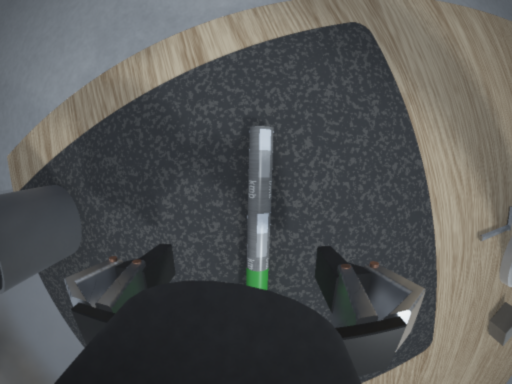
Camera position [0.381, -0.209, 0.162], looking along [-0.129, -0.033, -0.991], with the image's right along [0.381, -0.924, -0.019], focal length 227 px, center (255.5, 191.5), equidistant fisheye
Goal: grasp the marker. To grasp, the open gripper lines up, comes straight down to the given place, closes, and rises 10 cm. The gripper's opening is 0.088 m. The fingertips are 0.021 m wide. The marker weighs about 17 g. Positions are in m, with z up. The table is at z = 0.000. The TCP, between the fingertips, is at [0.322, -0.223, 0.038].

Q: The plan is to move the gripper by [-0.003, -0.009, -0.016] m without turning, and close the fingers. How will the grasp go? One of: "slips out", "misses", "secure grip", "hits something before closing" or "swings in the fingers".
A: misses

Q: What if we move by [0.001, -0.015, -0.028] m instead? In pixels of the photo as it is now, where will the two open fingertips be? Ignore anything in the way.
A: [205, 252] and [325, 252]
